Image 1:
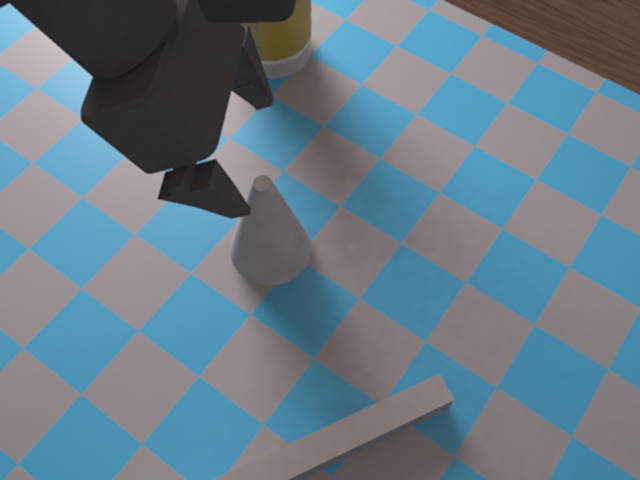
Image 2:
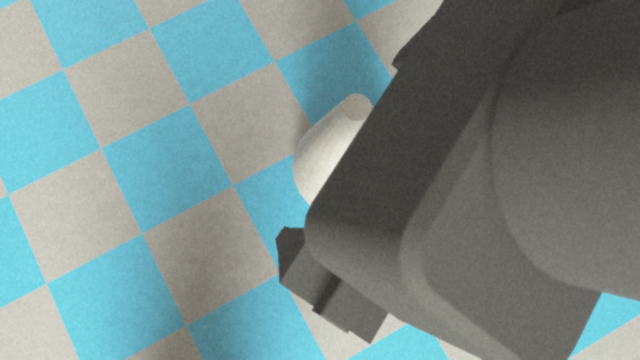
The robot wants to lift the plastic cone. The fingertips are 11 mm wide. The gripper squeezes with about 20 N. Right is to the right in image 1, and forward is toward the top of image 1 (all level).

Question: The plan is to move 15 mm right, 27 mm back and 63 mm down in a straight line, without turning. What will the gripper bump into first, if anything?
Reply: The plastic cone
